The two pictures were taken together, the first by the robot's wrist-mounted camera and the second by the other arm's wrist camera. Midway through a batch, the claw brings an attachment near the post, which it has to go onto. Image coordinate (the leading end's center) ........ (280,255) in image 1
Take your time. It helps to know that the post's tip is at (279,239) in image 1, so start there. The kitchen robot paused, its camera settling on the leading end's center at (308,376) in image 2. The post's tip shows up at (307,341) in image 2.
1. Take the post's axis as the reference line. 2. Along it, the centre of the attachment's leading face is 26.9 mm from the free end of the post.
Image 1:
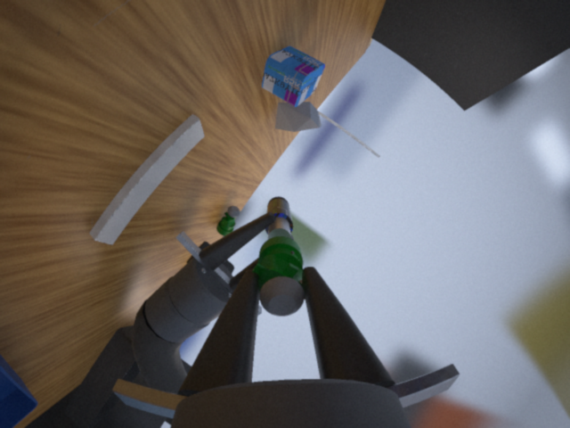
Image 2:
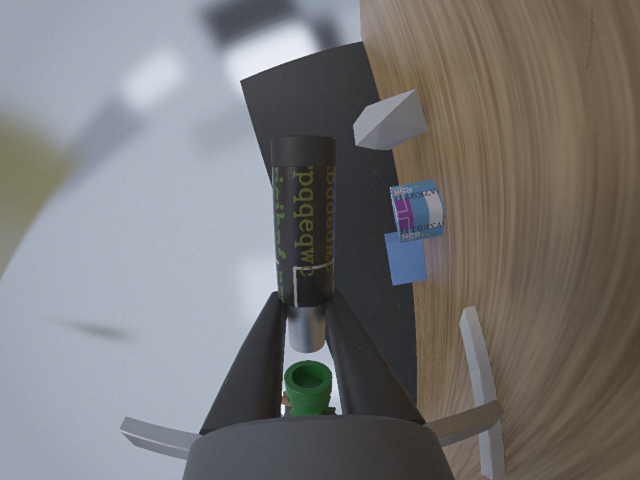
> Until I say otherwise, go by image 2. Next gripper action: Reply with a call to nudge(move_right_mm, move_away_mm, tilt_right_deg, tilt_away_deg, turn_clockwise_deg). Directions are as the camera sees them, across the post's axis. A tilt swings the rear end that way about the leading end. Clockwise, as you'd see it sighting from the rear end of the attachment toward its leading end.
nudge(0.0, 0.0, 0, 0, 0)
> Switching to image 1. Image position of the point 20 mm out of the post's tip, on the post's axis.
(280,250)
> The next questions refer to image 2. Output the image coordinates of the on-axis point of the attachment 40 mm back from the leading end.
(309,413)
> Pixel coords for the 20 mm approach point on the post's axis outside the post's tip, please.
(308,368)
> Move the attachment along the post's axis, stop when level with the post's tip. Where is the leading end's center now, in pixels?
(307,341)
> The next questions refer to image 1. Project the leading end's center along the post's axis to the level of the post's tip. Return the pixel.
(279,239)
